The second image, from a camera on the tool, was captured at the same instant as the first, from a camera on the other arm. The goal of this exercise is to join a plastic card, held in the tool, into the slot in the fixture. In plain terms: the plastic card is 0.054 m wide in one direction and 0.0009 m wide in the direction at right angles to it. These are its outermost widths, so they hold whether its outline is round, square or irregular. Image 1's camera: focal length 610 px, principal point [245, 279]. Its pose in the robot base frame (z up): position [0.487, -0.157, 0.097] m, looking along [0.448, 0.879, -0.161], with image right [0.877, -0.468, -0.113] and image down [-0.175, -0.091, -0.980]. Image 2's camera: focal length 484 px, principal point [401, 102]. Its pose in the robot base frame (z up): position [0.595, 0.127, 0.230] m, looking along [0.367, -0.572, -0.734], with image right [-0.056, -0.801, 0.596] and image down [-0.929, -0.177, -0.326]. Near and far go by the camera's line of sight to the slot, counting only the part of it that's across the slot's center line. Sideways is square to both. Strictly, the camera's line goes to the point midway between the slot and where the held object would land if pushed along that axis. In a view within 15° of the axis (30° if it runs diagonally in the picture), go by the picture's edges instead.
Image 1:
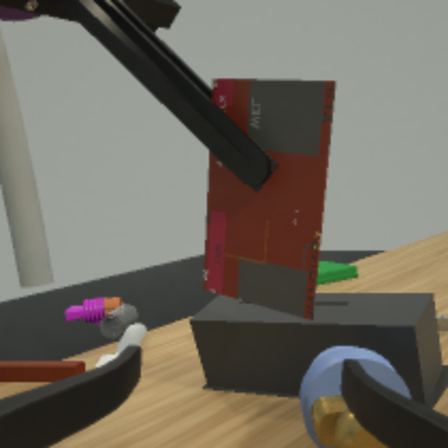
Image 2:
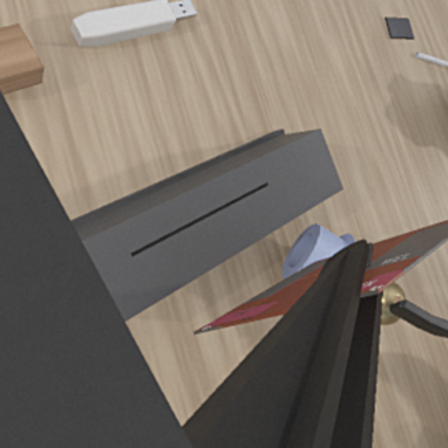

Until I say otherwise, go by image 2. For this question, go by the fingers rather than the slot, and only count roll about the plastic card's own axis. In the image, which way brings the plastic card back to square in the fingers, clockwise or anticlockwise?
anticlockwise
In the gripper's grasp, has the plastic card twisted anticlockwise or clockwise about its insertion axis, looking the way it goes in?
Clockwise
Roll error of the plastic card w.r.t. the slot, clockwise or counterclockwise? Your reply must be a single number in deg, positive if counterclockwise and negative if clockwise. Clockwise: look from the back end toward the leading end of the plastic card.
-8
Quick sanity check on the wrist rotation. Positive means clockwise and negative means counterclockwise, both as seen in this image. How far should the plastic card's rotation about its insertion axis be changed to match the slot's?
-8°
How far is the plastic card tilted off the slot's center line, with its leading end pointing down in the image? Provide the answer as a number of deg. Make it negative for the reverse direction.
+17
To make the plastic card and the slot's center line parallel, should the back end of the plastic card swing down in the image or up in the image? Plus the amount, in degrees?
17 degrees down
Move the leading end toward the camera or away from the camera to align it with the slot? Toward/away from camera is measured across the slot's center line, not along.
Toward
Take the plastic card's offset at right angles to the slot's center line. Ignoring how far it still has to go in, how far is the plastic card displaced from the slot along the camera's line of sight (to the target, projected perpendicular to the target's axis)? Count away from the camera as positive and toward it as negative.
+23.1 mm
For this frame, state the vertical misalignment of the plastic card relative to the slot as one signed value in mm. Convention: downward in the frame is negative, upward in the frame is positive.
-22.2 mm
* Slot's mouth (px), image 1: [290, 303]
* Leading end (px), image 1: [254, 304]
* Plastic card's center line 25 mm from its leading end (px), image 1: [258, 243]
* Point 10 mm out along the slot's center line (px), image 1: [286, 283]
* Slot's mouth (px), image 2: [206, 215]
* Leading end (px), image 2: [261, 293]
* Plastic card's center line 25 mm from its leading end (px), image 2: [302, 282]
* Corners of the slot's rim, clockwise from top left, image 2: [133, 251], [265, 182], [267, 186], [134, 255]
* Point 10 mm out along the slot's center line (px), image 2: [217, 216]
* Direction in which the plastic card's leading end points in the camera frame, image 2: [-0.72, 0.38, 0.58]
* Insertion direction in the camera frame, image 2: [-0.68, 0.13, 0.72]
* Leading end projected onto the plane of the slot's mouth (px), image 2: [242, 287]
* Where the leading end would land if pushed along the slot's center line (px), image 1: [262, 337]
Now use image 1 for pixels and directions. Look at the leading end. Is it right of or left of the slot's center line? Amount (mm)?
15.0 mm left
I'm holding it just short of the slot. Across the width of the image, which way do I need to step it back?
To the right.
